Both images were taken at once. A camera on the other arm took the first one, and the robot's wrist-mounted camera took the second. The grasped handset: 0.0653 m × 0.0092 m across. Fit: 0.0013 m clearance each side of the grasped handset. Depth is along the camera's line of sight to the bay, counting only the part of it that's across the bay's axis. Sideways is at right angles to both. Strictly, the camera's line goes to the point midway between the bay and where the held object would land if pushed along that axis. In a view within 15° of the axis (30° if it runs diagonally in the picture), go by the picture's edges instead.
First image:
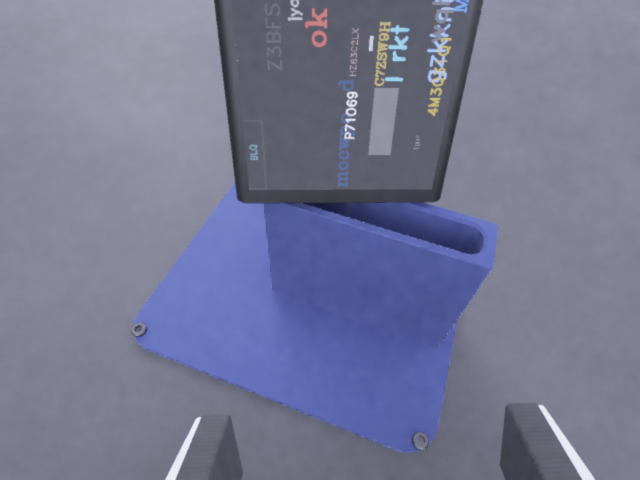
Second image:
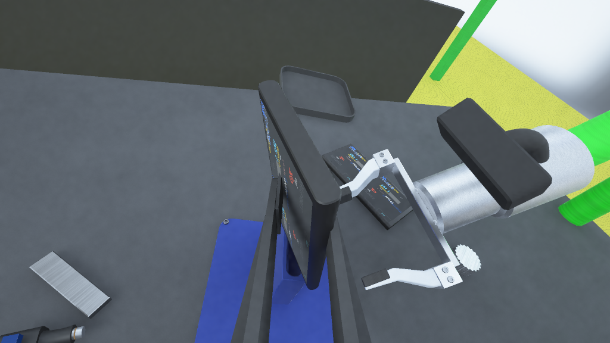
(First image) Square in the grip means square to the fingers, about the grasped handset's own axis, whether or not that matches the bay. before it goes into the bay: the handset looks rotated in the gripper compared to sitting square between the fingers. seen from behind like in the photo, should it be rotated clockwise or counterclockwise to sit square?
clockwise

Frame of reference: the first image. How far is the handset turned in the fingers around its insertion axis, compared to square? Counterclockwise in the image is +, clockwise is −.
22.7°

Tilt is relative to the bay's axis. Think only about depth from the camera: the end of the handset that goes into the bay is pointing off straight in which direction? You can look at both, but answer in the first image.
Toward the camera

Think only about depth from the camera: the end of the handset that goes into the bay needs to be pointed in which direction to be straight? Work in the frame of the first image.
Away from the camera

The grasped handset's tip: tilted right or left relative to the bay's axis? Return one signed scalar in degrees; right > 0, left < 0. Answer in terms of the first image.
4.2

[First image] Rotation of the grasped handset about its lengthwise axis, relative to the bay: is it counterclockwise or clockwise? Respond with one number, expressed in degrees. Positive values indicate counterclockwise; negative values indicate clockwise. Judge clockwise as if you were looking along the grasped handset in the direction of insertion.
22.7

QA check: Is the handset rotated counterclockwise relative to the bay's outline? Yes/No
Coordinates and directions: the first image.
Yes
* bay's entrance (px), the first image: [379, 210]
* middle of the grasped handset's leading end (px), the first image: [339, 196]
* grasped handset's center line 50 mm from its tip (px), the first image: [349, 22]
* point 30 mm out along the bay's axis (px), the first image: [397, 134]
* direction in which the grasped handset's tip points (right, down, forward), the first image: [-0.03, 0.81, 0.58]
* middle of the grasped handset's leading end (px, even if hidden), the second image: [297, 247]
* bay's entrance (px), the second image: [295, 233]
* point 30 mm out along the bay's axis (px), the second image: [305, 213]
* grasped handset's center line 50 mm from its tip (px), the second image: [296, 220]
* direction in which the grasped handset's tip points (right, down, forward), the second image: [-0.01, 0.57, 0.82]
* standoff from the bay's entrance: 2 mm
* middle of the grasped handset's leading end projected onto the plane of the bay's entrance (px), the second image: [296, 249]
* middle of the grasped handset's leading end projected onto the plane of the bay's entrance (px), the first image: [339, 201]
